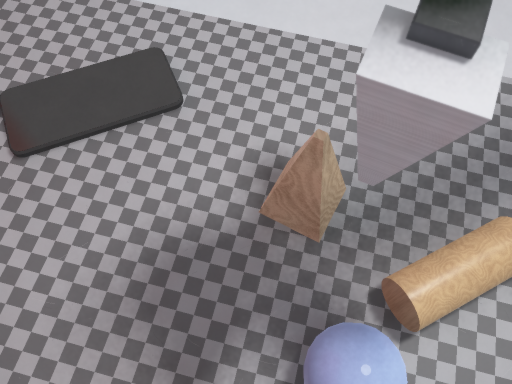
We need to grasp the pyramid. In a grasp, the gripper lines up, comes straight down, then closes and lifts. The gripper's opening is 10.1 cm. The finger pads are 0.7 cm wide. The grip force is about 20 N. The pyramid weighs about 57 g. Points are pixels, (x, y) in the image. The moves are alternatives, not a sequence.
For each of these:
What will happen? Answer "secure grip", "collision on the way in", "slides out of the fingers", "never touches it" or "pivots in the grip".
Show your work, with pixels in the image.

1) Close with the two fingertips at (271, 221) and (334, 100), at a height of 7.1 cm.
Way in: clear.
The fingers overlap it by 2.2 cm from their tips.
Width at the pads: 1.7 cm
Once gripped, the pads press on it about 15° from head-on.
Weight: about 57 g
Center of mass: (307, 184), 0.5 cm horizontally from the middle of where it's gripped
The pads can hold that.
Answer: secure grip

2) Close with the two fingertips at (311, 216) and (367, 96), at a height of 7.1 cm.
Way in: clear.
Between the pads: nothing. They close 0.2 cm to the side of it.
Answer: never touches it

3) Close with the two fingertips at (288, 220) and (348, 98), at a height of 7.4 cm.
Way in: clear.
The fingers overlap it by 1.9 cm from their tips.
Width at the pads: 1.5 cm
Once gripped, the pads press on it about 15° from head-on.
Weight: about 57 g
Center of mass: (307, 184), 0.4 cm horizontally from the middle of where it's gripped
The pads can hold that.
Answer: secure grip

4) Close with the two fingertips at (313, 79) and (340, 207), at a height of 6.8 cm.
Way in: clear.
The fingers overlap it by 1.9 cm from their tips.
They meet a corner or a slope.
That's too steep for friction to hold.
Answer: slides out of the fingers

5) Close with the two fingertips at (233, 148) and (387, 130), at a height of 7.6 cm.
Way in: clear.
The fingers overlap it by 1.7 cm from their tips.
They meet a corner or a slope.
That's too steep for friction to hold.
Answer: slides out of the fingers

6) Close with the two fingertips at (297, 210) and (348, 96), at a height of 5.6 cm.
Way in: clear.
The fingers overlap it by 3.7 cm from their tips.
Width at the pads: 2.4 cm
Once gripped, the pads press on it about 15° from head-on.
Weight: about 57 g
Center of mass: (307, 184), 0.4 cm horizontally from the middle of where it's gripped
The pads can hold that.
Answer: secure grip
